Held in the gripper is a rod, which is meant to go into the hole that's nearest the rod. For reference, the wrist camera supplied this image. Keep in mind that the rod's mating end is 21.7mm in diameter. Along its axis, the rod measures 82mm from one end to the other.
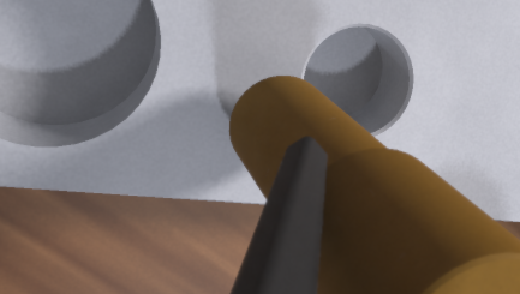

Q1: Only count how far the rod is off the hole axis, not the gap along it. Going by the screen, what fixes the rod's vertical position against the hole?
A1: Bring it higher
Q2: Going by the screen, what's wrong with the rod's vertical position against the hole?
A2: It's low
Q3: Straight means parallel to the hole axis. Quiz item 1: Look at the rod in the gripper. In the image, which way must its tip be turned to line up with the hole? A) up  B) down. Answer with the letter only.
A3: B
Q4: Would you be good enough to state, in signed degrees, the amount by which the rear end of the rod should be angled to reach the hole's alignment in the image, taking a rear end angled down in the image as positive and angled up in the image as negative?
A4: -5°
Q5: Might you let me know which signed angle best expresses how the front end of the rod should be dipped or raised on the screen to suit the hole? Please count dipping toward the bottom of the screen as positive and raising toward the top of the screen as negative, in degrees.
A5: +5°
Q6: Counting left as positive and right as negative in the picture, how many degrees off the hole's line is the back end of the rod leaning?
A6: -4°
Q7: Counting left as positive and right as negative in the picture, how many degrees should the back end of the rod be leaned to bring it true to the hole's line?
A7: 4°
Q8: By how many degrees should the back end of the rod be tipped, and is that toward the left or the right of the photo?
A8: 4°, toward the left.
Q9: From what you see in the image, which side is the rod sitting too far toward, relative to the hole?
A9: The left
